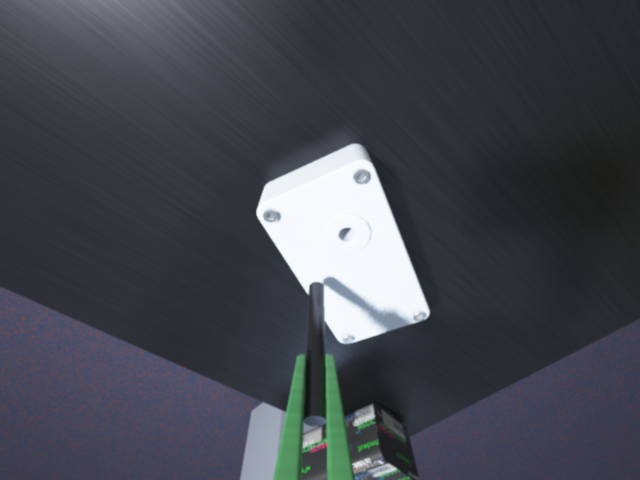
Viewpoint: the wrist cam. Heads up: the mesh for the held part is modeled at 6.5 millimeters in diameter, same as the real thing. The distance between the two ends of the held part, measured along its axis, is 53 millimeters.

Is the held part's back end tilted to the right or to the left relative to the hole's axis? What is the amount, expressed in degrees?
1 degree left

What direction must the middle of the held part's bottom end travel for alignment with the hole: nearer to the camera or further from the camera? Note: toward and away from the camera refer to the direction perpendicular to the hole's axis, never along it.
Nearer

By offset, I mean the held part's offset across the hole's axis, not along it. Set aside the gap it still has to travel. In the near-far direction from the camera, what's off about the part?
It's too far from the camera.

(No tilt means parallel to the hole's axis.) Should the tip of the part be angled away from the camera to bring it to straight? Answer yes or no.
yes

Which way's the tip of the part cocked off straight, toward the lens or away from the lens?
Toward

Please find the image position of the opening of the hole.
(347, 235)

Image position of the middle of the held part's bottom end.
(316, 287)

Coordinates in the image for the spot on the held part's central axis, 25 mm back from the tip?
(316, 337)

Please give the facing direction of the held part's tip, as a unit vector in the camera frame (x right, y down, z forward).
[0.00, -0.60, 0.80]

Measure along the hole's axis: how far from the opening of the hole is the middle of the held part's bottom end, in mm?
7.5 mm

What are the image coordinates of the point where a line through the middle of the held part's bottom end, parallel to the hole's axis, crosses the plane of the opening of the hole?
(316, 275)

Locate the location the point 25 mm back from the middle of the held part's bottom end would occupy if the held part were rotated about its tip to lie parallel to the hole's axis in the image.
(317, 334)
